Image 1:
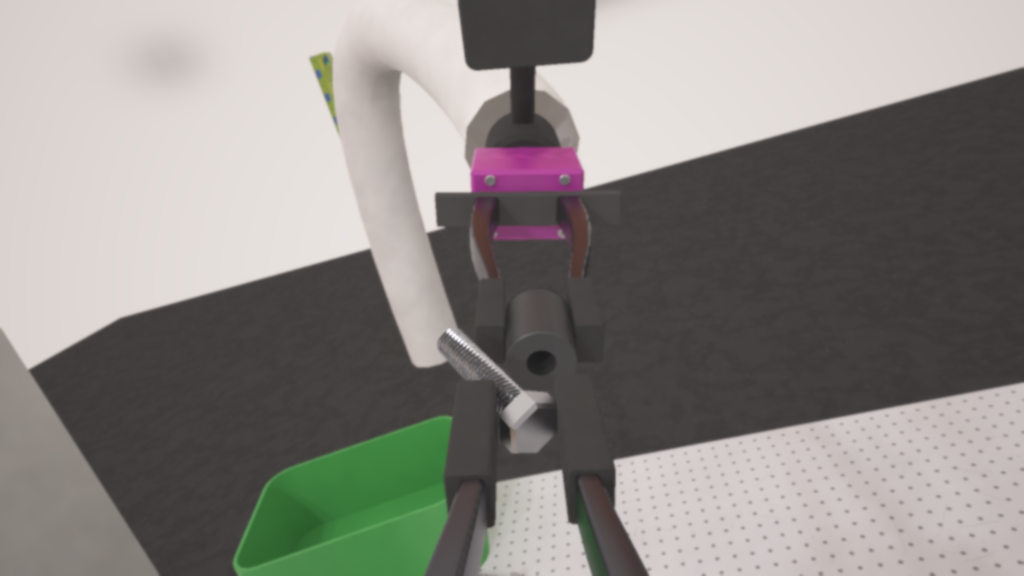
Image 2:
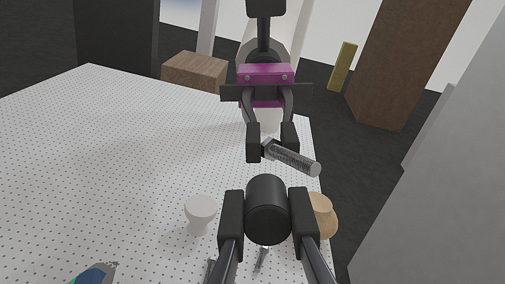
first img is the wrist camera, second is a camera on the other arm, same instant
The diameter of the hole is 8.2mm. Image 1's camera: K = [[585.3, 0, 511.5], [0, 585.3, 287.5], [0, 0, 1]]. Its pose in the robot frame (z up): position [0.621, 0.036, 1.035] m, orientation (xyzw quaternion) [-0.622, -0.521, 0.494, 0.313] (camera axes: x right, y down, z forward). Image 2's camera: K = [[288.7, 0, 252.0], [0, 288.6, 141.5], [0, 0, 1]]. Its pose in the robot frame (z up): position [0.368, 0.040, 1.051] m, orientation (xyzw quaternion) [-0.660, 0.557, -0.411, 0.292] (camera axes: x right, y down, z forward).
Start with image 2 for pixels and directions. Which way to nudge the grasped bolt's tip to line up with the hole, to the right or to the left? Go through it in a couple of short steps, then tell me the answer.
Tip at [315, 170], hole at [265, 190]
Gap along the axis ≈ 2.1 mm
Pushed straight in, it lands at [316, 172]
Its miss has a component of 53.5 px to the right
Scale that way ≈ 2.11 px/mm
Offset = 53.5 / 2.11 = 25.4 mm
So: Left

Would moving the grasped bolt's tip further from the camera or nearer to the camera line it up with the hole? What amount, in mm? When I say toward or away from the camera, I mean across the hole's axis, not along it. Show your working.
Image 2: tip at [315, 170], hole at [265, 190]
Image 1: tip at [449, 340], hole at [541, 363]
Let g be the gap along the axis, d the offset away from image 2's camera, and s the offset to the right in image 2
s ≈ 25.4 mm
In image 2 it looks 8.6 mm out along the axis: 0.54 g - 0.83 d + 0.14 s = 8.6
In image 1 it looks -7.8 mm out along the axis: 0.56 g + 0.8 d - 0.21 s = -7.8
Solving: g = 2.2 mm, d = -4.6 mm
So: 4.6 mm further

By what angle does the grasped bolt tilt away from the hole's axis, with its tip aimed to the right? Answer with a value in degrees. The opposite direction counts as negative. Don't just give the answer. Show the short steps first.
Tip at [315, 170]
30 mm back along its center line: [278, 152]
If it were straight, that would be at [305, 145]
The difference has a component of 28.8 px to the left
At about 1.78 px/mm, that's 28.8 / 1.78 = 16.2 mm
Its tail end leans asin(16.2 / 30) = 33° that way, so its tip points to the right
So: 33
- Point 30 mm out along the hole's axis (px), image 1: [548, 437]
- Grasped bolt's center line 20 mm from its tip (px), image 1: [489, 380]
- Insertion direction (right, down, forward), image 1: [-0.01, -0.45, 0.89]
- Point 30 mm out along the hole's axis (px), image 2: [264, 162]
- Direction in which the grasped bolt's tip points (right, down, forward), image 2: [0.52, 0.25, -0.81]
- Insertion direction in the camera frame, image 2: [-0.01, 0.39, -0.92]
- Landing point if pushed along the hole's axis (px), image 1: [450, 336]
